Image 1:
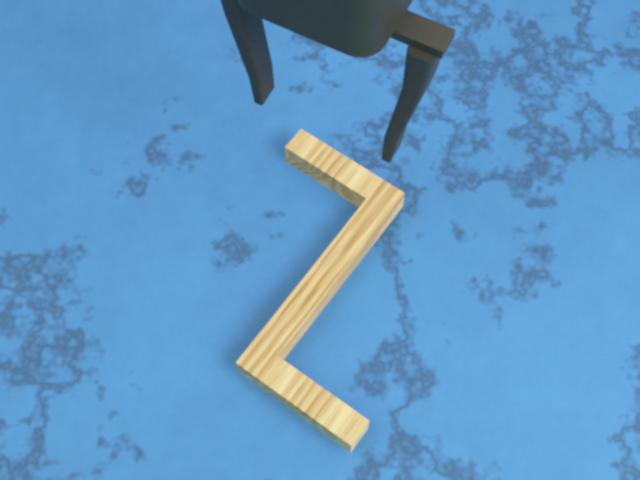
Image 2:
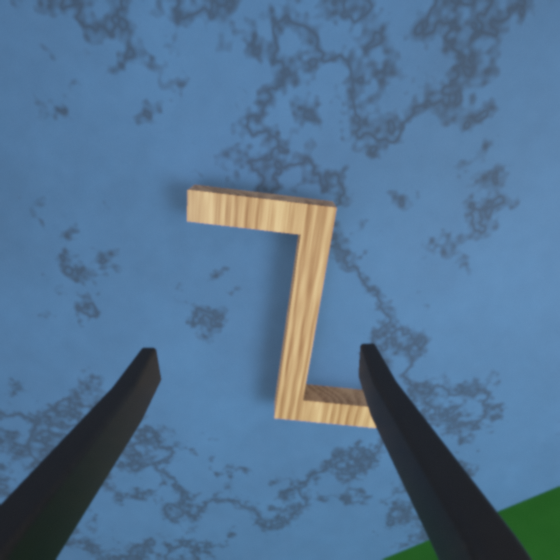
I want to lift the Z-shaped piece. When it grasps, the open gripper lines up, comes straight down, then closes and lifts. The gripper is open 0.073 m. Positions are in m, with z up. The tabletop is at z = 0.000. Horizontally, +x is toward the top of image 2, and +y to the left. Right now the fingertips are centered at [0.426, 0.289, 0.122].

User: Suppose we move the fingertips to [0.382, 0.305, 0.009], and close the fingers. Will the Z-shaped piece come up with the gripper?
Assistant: No

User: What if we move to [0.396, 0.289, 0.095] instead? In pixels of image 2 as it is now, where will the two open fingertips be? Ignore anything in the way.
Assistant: [183, 387] and [343, 384]

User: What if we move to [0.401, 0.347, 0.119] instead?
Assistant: [23, 413] and [206, 410]

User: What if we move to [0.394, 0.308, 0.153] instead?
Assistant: [86, 505] and [312, 501]

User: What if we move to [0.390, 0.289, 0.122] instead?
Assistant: [169, 441] and [352, 438]

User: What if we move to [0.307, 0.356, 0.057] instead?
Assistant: [106, 462] and [220, 460]

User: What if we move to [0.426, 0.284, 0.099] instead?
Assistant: [186, 333] and [361, 330]

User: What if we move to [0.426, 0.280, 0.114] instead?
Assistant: [189, 353] and [380, 350]

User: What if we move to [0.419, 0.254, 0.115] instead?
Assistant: [258, 369] and [447, 365]
